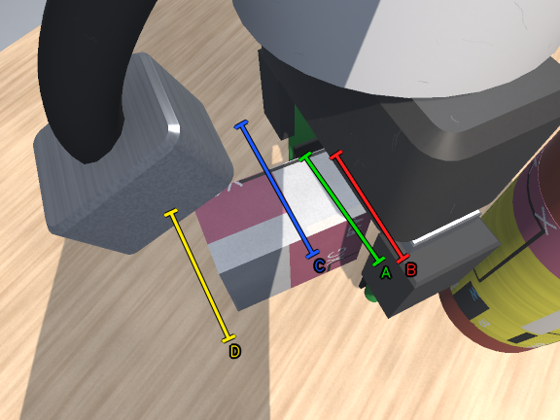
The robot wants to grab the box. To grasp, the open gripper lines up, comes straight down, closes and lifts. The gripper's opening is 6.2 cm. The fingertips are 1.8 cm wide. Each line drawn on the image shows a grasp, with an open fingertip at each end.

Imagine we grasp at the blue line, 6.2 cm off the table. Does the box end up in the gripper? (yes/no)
no
